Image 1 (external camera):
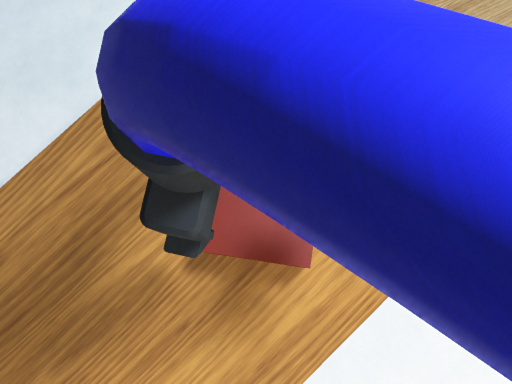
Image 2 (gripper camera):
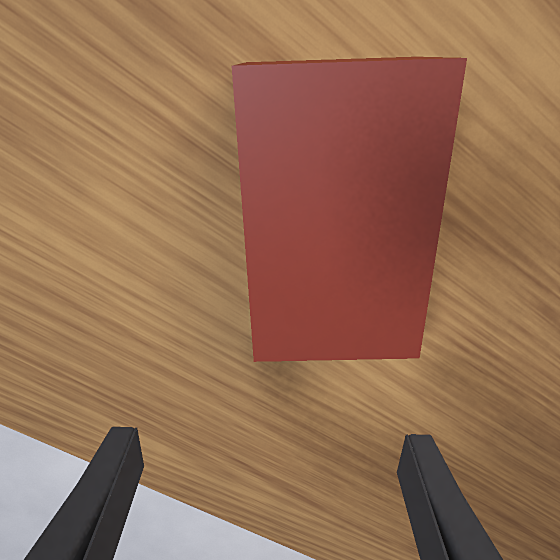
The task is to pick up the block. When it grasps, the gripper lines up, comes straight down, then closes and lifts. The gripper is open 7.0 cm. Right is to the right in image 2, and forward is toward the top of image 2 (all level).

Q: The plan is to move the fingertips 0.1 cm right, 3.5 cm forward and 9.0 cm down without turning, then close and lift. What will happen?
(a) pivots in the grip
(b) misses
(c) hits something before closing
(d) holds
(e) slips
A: c

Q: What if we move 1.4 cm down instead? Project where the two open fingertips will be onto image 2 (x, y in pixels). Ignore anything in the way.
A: [155, 406] and [389, 412]
